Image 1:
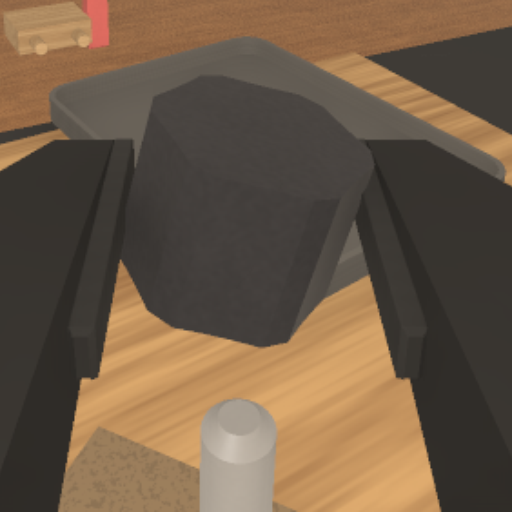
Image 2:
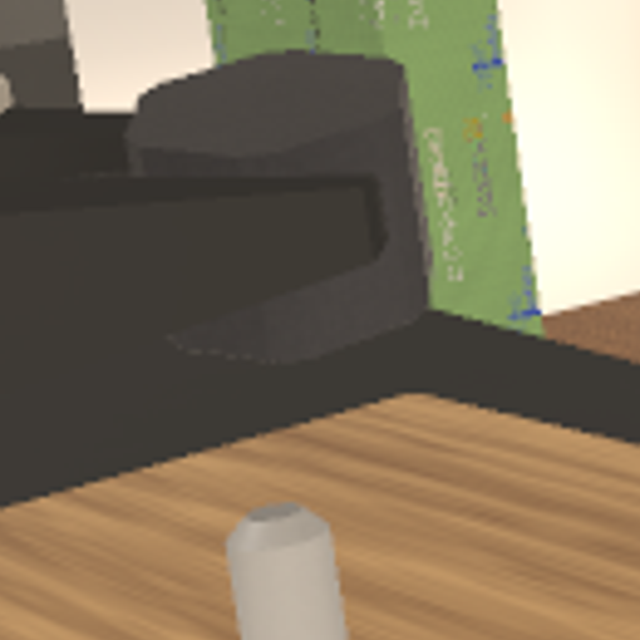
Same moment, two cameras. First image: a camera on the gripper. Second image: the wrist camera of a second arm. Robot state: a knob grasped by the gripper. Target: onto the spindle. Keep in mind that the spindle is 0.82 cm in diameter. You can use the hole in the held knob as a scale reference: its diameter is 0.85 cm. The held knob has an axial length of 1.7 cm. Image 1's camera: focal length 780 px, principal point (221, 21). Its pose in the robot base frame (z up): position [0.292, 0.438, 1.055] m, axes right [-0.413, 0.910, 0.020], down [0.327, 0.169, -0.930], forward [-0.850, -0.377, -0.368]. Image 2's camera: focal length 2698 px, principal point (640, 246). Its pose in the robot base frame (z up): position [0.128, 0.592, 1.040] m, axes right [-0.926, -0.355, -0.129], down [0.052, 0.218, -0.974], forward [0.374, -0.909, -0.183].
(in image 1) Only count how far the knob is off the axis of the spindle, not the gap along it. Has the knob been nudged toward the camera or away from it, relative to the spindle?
Away from it
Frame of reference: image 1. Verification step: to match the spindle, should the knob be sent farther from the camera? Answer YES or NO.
NO
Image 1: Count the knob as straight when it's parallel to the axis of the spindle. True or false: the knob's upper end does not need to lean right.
true
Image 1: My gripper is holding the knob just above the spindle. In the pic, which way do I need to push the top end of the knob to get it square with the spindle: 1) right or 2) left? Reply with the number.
2
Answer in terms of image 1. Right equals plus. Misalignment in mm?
-2 mm
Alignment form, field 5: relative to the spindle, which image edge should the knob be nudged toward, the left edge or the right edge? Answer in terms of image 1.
Right edge
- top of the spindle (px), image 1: (239, 417)
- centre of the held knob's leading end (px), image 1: (220, 267)
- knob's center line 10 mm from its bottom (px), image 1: (245, 188)
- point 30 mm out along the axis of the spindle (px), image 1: (248, 175)
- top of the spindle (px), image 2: (273, 512)
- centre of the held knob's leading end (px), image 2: (301, 300)
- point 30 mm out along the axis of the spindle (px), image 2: (213, 134)
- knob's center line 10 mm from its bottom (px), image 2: (281, 182)
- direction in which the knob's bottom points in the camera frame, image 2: [0.10, 0.91, 0.40]
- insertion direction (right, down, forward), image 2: [0.13, 0.97, 0.18]
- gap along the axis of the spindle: 16 mm
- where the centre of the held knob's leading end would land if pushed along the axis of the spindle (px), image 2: (331, 495)
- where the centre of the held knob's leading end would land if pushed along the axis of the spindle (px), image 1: (217, 383)
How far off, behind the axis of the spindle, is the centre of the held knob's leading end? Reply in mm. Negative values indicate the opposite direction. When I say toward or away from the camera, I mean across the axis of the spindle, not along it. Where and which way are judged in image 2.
2
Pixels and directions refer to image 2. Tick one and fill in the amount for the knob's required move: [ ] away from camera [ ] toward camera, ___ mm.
Toward camera, 2 mm
